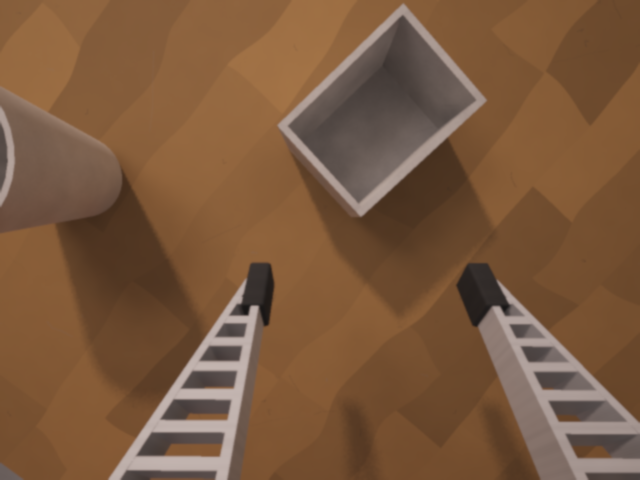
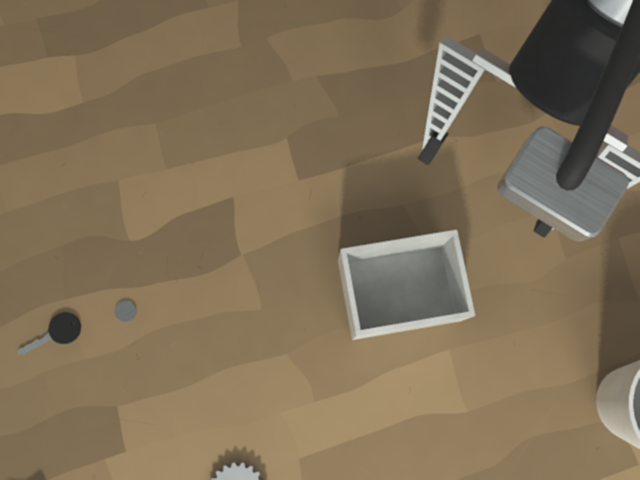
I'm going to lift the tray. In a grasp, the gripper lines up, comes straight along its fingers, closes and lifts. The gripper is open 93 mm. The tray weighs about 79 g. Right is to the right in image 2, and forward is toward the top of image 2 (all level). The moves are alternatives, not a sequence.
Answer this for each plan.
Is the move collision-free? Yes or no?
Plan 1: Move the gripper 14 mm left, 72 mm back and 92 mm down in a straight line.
No
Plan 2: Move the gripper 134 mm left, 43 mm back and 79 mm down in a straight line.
No
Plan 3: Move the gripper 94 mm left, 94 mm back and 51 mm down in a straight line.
No
